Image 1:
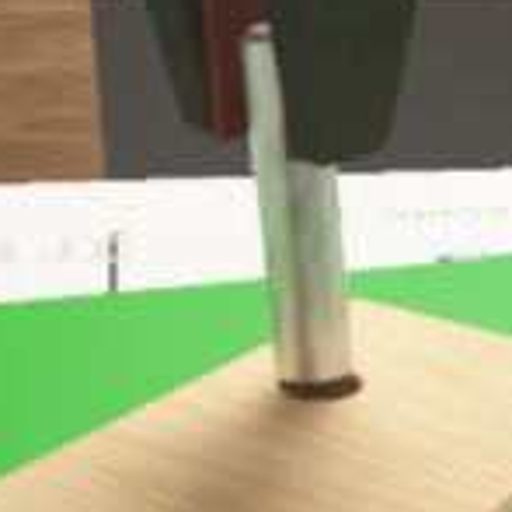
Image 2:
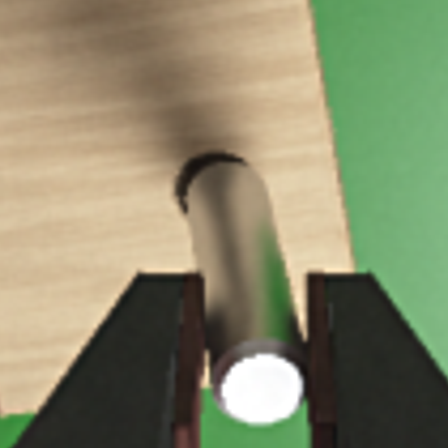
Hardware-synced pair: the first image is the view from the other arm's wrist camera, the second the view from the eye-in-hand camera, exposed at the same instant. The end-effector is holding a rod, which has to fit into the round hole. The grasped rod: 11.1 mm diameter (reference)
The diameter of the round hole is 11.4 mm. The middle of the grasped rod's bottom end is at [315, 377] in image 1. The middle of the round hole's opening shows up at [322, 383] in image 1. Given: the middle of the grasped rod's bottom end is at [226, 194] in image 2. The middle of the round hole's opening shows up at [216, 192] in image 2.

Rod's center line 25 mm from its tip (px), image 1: [298, 202]
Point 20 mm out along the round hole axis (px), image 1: [319, 247]
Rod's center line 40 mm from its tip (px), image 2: [255, 351]
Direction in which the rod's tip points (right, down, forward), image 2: [-0.10, -0.44, 0.89]
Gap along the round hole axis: 0.6 mm
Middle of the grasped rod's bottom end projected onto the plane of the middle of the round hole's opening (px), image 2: [226, 192]
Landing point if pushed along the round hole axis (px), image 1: [315, 380]
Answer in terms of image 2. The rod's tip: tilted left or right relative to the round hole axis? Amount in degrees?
Left, 6°
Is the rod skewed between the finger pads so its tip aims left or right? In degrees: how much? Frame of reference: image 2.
Left, 6°
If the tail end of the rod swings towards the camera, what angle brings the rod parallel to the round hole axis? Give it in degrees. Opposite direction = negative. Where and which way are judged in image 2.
0
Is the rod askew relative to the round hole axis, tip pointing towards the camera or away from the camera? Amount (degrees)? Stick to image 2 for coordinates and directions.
0°
